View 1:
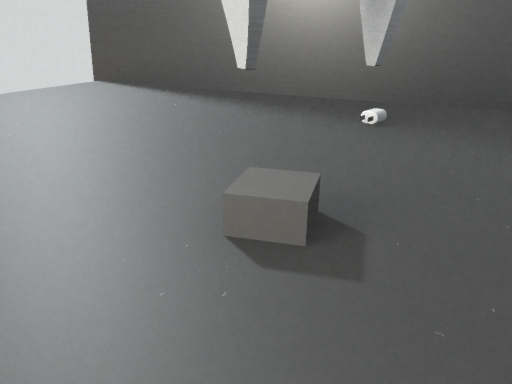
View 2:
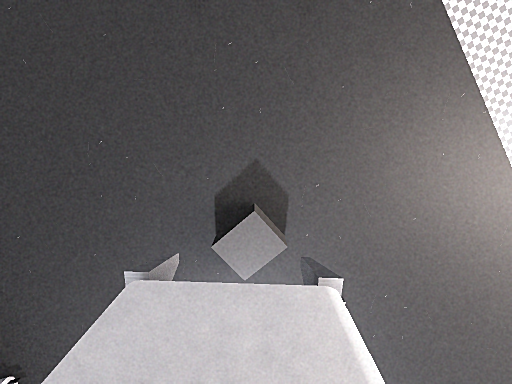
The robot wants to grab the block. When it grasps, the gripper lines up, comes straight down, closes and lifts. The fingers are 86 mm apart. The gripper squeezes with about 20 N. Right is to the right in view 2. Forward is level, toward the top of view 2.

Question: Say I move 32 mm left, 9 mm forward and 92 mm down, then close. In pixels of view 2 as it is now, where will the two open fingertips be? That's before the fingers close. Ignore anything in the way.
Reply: (176, 206) and (256, 209)

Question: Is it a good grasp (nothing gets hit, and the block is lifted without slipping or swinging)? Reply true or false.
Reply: false
